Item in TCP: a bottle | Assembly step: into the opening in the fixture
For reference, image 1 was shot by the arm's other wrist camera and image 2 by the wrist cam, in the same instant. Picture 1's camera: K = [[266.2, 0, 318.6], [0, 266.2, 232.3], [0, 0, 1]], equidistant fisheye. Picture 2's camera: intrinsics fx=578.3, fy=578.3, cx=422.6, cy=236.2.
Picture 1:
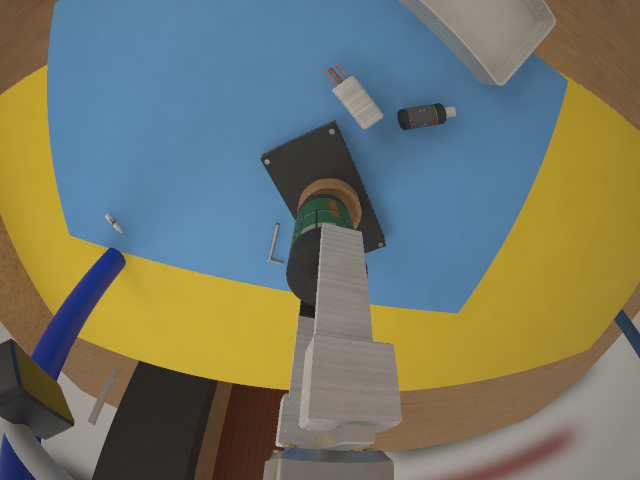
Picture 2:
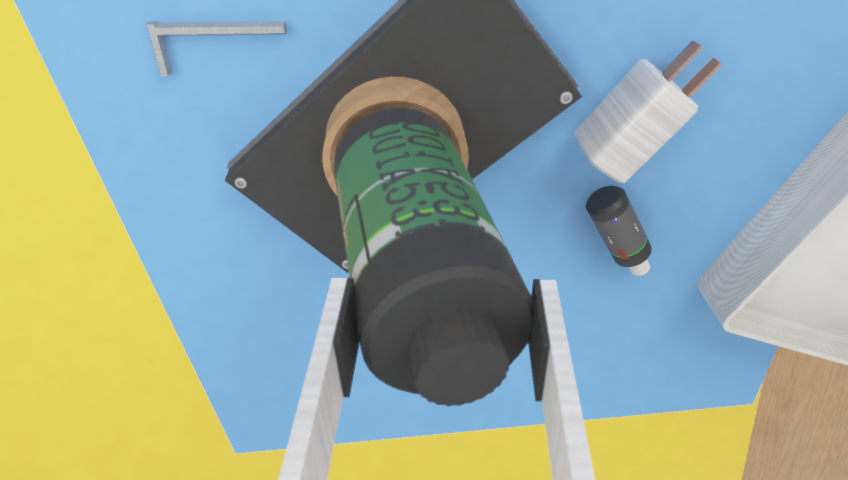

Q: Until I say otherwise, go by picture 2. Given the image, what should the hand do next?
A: Tilt the bottle's rear end 8.1° to the left, pivoting on its leading end. Shift the bottle 0.60 cm further from the camera. Then push it straight in.
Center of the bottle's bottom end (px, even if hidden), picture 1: [323, 218]
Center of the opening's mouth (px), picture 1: [329, 214]
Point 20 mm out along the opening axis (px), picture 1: [329, 224]
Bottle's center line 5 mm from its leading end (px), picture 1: [323, 220]
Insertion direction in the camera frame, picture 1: [0.02, -0.52, 0.85]
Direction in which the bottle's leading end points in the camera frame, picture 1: [-0.01, -0.40, 0.92]
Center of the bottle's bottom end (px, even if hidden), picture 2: [394, 162]
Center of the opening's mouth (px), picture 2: [396, 162]
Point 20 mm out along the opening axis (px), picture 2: [397, 187]
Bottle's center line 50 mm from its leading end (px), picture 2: [418, 235]
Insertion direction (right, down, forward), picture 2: [-0.06, -0.61, 0.79]
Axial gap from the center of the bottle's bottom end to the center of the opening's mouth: 1.06 cm
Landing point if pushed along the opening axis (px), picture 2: [394, 149]
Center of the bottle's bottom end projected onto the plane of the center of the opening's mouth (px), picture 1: [323, 213]
